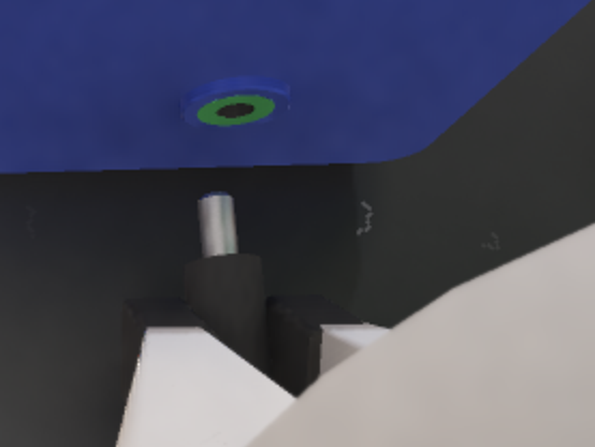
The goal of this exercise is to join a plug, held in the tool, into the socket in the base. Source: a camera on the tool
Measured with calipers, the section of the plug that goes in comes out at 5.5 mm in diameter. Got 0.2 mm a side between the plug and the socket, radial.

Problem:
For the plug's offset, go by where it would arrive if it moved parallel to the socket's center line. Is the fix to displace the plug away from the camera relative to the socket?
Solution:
No
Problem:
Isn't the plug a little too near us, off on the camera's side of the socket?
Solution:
No
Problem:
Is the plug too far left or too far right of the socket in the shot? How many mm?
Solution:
Left, 3.9 mm
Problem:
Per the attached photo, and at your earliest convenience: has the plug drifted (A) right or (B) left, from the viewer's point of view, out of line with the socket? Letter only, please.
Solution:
B
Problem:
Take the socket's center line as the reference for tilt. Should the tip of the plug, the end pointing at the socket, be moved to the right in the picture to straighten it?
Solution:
Yes
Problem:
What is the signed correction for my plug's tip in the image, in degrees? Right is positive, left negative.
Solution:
2°
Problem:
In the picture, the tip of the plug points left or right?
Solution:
left
